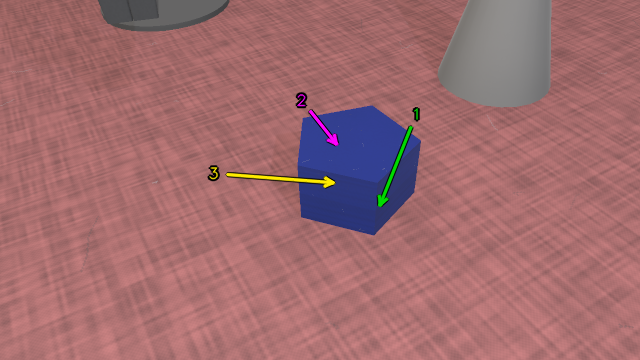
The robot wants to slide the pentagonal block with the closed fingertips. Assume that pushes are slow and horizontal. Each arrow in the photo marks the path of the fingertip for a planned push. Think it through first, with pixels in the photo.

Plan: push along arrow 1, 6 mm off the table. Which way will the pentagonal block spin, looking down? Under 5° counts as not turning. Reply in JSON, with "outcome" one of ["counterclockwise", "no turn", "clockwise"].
Center of mass: (353, 167)
Path: (410, 127) to (380, 204)
Looking along the push, its line passes 15 mm left of the center of mass.
Pushing on the left turns it clockwise.
Answer: {"outcome": "clockwise"}
